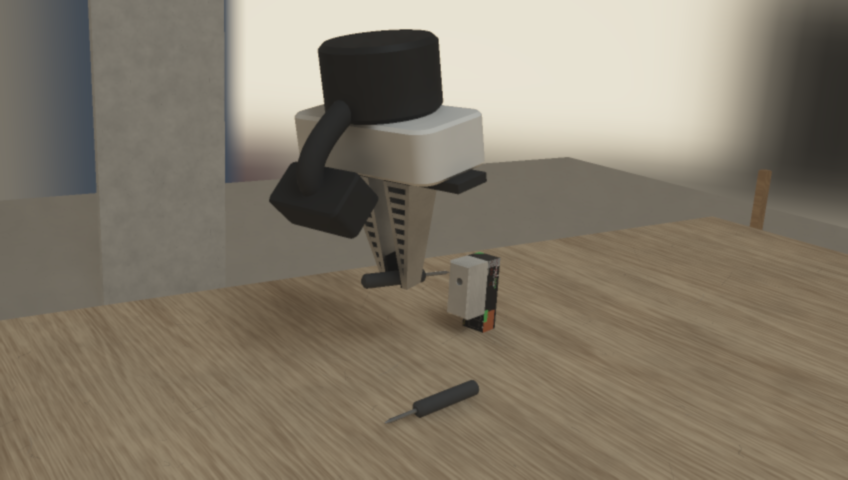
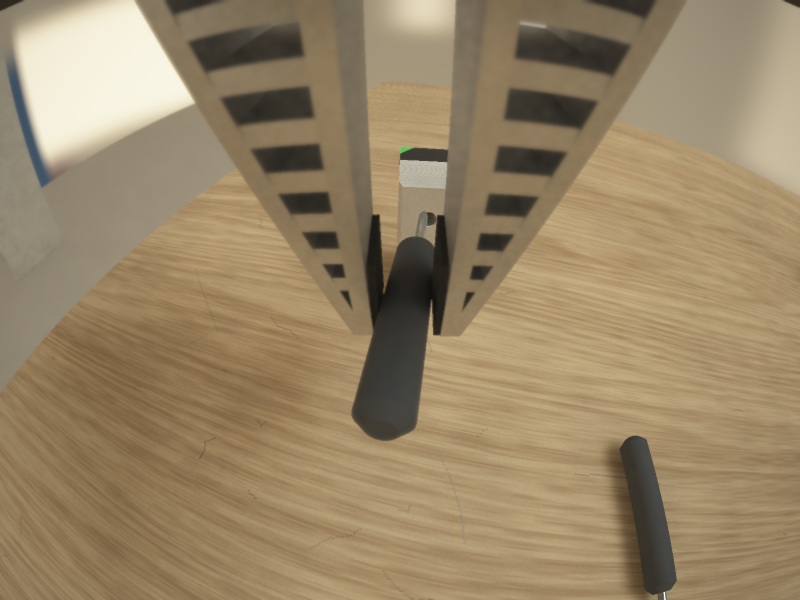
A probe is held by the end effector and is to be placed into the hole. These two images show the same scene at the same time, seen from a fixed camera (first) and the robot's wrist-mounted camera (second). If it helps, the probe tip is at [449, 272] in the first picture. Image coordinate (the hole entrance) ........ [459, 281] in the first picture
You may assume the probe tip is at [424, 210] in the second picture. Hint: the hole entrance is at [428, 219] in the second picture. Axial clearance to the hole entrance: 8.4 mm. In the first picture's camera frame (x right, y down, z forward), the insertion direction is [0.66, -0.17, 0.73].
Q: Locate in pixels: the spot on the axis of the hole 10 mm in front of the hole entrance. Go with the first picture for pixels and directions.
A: [449, 284]
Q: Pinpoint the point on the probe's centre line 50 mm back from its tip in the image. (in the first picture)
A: [388, 278]
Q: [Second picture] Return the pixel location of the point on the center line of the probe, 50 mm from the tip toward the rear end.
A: [400, 334]
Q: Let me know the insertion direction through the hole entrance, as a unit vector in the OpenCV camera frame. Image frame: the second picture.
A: [0.02, -0.67, 0.74]
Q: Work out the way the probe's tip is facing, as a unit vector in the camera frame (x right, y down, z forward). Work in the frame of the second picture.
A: [0.13, -0.60, 0.79]
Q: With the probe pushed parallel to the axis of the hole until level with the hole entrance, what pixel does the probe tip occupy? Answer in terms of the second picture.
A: [423, 197]
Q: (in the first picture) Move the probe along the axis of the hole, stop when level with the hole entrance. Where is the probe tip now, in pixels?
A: [457, 269]
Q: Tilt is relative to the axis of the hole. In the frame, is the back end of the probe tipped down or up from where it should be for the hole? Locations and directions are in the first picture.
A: up
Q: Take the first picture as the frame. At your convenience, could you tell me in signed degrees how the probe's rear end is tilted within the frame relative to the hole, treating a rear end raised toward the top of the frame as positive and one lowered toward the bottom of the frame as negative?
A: +8°
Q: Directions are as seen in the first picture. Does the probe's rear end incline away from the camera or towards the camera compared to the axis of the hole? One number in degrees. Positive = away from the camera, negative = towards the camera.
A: +4
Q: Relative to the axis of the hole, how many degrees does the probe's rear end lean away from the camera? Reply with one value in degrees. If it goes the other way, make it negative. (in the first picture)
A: +4
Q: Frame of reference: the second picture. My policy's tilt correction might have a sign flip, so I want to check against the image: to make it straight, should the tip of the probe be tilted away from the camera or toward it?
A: The tip should be tilted toward the camera.
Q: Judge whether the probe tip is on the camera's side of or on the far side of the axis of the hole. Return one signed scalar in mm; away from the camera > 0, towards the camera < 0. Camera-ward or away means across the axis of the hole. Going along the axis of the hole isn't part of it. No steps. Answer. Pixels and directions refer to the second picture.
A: -7.7
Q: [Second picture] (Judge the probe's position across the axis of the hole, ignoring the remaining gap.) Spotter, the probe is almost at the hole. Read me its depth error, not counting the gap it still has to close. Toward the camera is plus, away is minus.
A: +7.7 mm
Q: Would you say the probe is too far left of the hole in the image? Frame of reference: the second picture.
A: Yes
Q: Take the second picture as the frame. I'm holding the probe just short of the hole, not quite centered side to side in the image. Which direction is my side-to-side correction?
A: Rightward.
